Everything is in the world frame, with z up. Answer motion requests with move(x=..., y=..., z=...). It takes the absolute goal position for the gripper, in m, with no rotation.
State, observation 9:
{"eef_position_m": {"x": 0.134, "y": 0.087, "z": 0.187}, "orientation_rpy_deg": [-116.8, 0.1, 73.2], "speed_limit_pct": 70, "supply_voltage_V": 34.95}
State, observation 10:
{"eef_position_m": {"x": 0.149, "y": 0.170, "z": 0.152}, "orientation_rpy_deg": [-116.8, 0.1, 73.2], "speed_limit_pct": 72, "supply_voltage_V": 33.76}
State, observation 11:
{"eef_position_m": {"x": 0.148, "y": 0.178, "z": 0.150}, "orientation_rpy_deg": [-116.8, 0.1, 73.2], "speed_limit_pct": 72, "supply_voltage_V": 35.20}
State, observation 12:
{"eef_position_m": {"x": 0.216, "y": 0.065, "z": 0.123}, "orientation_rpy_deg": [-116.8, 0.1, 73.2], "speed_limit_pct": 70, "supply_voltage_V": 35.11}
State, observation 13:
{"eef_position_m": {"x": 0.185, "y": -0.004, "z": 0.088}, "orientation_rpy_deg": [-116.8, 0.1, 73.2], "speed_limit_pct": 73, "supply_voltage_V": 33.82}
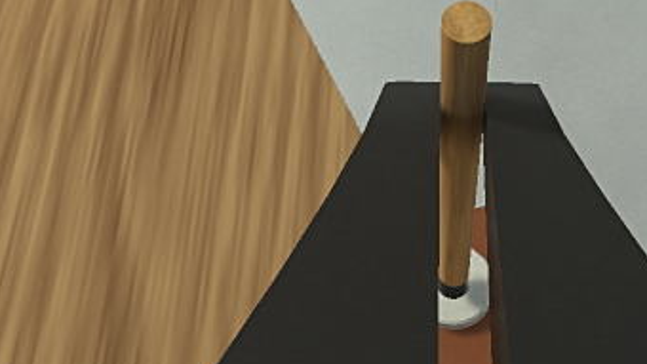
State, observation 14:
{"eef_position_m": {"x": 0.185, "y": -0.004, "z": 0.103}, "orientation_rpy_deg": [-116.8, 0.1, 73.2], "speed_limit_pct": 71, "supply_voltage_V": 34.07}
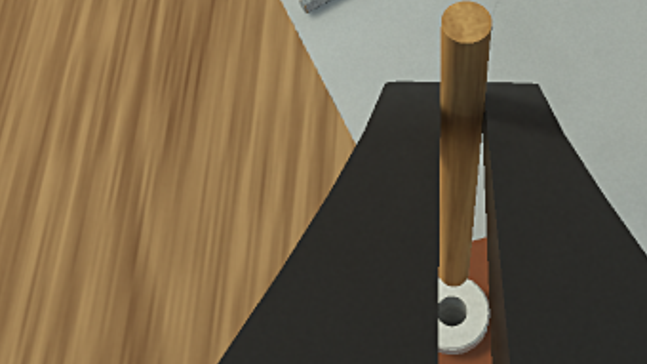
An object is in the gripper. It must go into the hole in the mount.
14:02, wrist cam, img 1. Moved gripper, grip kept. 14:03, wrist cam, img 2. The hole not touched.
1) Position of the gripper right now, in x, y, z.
{"x": 0.185, "y": -0.004, "z": 0.103}
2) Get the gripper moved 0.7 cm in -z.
move(x=0.185, y=-0.004, z=0.096)
